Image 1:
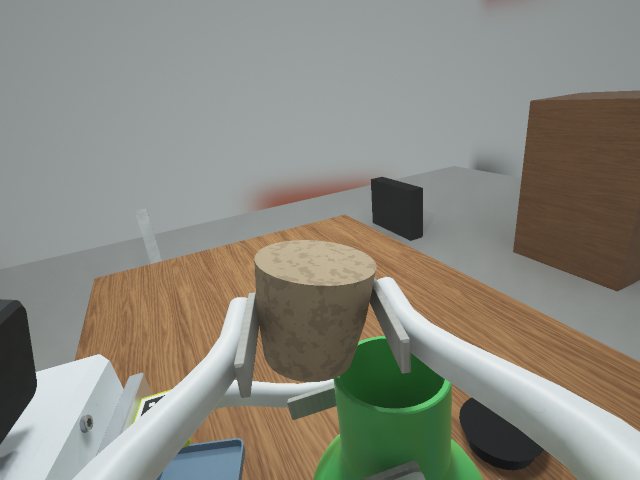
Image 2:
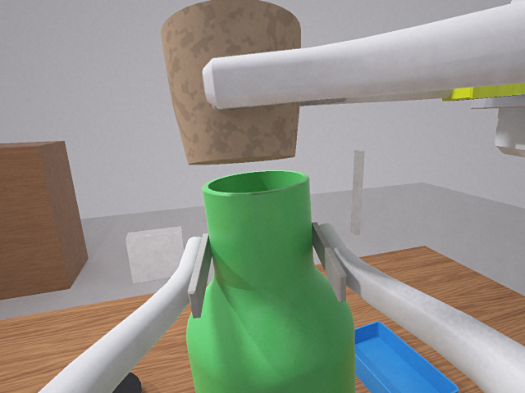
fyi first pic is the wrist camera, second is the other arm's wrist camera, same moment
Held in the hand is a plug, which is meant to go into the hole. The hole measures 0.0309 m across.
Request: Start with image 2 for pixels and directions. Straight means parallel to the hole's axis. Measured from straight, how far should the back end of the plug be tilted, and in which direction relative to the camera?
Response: 10°, toward the camera
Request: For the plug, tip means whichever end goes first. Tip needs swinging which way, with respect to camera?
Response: Away from the camera.
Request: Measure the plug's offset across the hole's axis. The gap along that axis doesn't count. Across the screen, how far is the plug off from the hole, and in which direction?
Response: 3.1 mm to the left
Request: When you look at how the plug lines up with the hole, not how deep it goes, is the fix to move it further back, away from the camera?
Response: Yes
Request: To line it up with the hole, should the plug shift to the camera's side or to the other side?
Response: the other side
